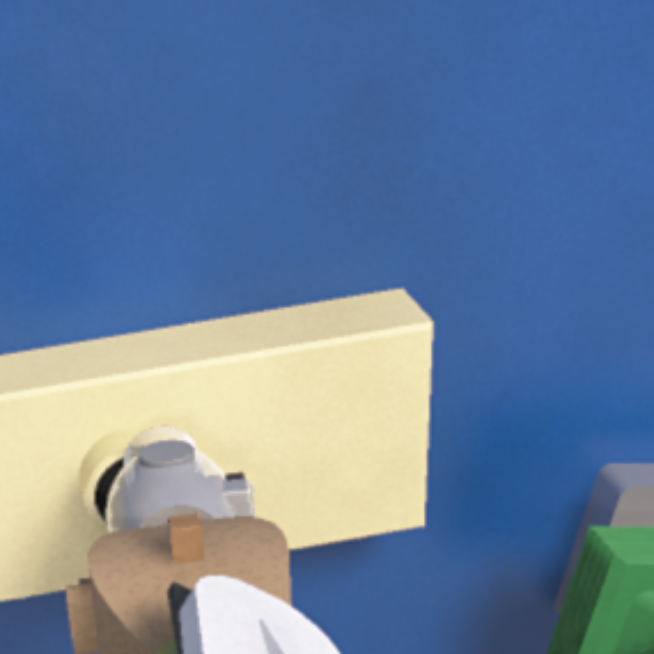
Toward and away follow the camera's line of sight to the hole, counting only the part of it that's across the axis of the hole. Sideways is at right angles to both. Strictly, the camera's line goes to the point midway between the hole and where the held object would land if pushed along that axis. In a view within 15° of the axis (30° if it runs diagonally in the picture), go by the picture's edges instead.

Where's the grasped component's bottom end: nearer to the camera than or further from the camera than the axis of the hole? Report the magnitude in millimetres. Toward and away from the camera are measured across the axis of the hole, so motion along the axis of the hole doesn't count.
nearer, 4 mm
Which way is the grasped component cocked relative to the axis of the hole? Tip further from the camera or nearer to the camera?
further
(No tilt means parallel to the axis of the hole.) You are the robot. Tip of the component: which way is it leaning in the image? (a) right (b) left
a
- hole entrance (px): [137, 493]
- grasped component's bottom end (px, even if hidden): [161, 460]
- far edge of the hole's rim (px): [151, 526]
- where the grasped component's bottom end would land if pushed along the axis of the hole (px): [159, 457]
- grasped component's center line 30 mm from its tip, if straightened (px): [209, 569]
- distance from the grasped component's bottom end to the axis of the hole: 6 mm
